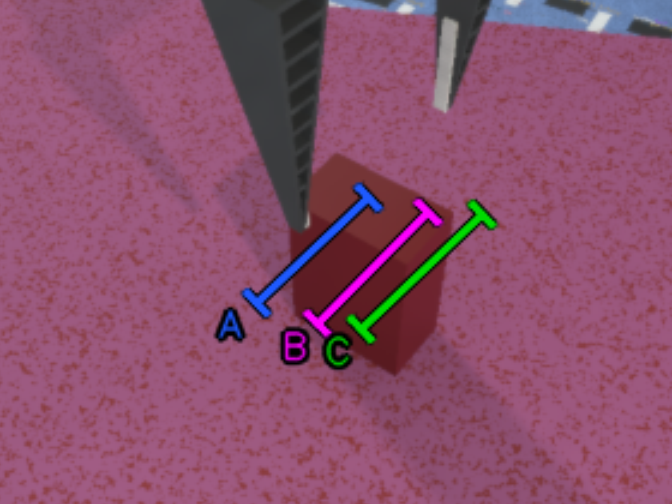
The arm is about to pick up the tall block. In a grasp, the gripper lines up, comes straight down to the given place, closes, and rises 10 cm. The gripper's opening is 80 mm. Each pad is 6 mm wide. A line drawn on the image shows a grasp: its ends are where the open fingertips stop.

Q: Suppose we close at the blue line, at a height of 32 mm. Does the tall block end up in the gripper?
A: Yes
